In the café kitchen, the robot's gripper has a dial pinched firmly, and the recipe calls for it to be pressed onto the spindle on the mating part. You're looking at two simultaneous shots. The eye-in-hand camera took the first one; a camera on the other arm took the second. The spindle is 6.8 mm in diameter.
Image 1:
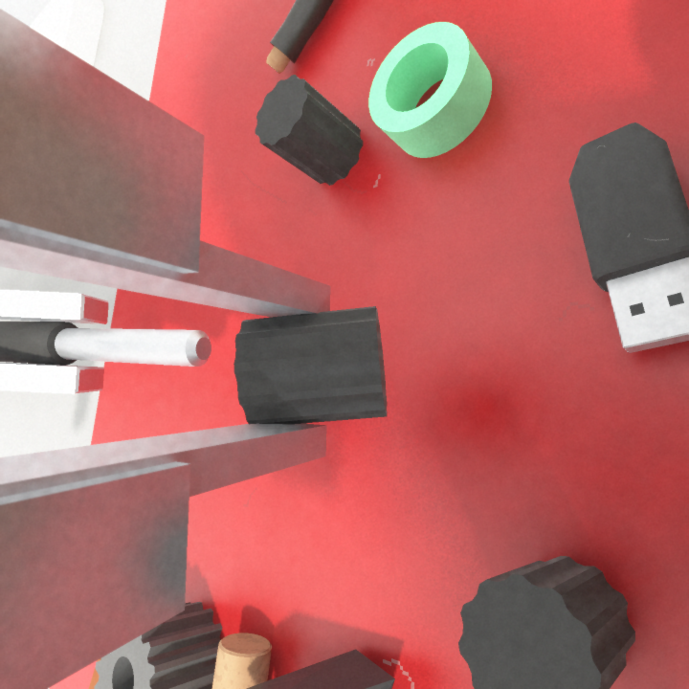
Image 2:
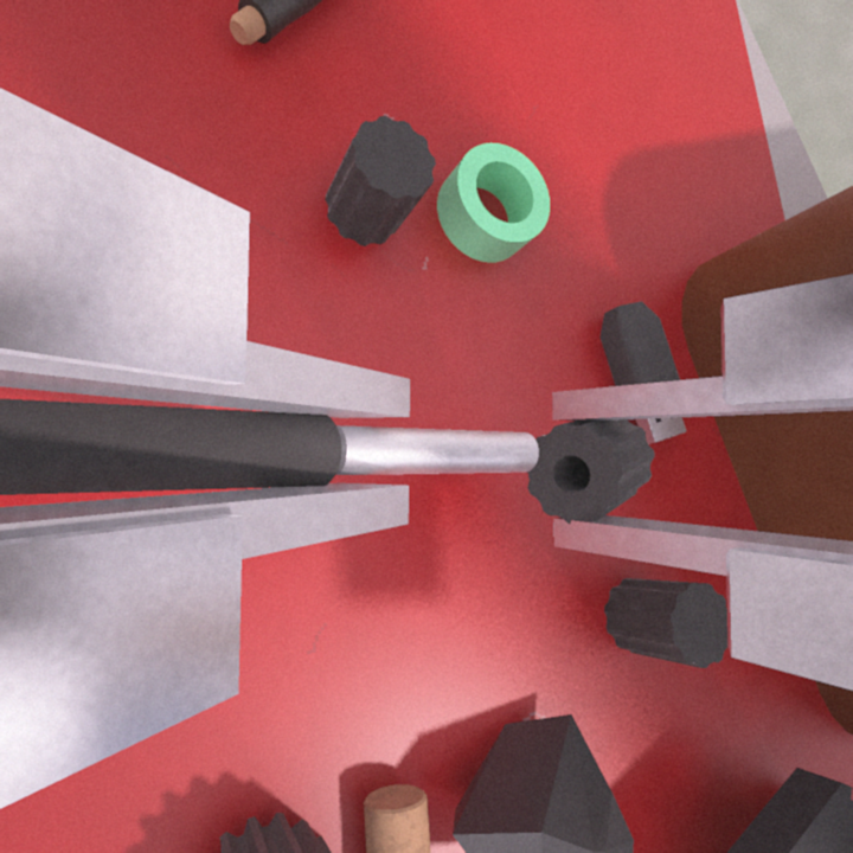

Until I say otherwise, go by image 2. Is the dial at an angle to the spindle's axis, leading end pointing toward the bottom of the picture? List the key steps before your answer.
Leading end at (571, 474)
20 mm back along its center line: (605, 458)
If it were straight, that would be at (636, 473)
The difference has a component of 14.3 px toward the top of the picture
At about 4.86 px/mm, that's 14.3 / 4.86 = 2.9 mm
Its back end leans asin(2.9 / 20) = 8° that way, so its leading end points toward the bottom of the picture
So: yes
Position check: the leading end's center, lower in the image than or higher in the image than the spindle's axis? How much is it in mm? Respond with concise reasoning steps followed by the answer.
Leading end at (571, 474), spindle at (529, 452)
Gap along the axis ≈ 11.1 mm
Pushed straight on, it lands at (528, 475)
Its miss has a component of 22.9 px toward the bottom of the picture
Scale that way ≈ 5.8 px/mm
Offset = 22.9 / 5.8 = 3.9 mm
So: lower, 3.9 mm
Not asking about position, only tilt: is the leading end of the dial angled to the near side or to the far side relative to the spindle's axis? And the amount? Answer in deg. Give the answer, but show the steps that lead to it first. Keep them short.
Leading end at (571, 474)
20 mm back along its center line: (605, 458)
If it were straight, that would be at (636, 473)
The difference has a component of 26.9 px to the far side
At about 4.11 px/mm, that's 26.9 / 4.11 = 6.5 mm
Its back end leans asin(6.5 / 20) = 19° that way, so its leading end points to the near side
So: near side, 19°
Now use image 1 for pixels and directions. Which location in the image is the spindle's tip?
(203, 348)
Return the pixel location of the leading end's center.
(252, 373)
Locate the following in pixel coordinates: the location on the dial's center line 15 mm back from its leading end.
(337, 365)
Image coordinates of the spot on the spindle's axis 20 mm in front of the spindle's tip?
(296, 351)
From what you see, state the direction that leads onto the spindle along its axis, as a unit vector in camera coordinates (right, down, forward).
[-0.90, -0.02, 0.44]
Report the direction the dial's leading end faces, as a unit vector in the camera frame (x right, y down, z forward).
[-0.99, 0.10, 0.11]
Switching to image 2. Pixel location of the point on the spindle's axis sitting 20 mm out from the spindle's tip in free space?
(602, 453)
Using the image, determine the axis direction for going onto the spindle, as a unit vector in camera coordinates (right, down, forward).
[-0.80, -0.03, -0.60]
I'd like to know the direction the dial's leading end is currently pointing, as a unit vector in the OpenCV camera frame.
[-0.55, 0.10, -0.83]
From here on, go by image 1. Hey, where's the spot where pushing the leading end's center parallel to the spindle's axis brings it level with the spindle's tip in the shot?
(202, 370)
